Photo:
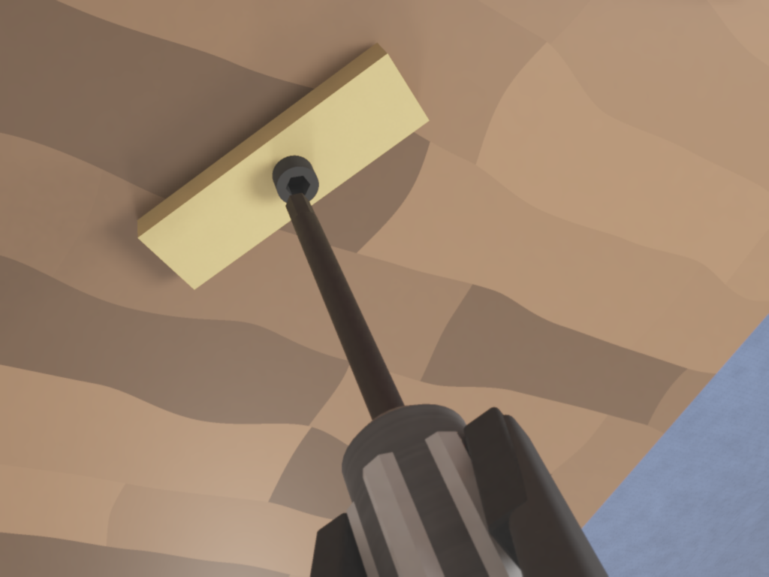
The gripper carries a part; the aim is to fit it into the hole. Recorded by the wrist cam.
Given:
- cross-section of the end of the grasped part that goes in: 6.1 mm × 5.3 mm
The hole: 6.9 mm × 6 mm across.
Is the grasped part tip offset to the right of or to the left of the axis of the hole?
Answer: Left

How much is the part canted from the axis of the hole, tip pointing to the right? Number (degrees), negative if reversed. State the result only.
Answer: -1

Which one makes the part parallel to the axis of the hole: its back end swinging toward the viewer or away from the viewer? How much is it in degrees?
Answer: 1 degree toward

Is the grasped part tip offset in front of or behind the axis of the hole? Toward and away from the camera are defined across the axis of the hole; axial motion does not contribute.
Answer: In front
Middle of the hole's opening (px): (298, 186)
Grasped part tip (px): (296, 202)
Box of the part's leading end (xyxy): [285, 192, 308, 212]
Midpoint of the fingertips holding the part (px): (422, 492)
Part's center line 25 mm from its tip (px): (320, 256)
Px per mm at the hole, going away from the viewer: 3.3
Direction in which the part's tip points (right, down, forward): [-0.30, -0.57, 0.77]
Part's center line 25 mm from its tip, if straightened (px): (318, 254)
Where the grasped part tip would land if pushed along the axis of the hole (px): (283, 170)
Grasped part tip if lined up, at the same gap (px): (311, 219)
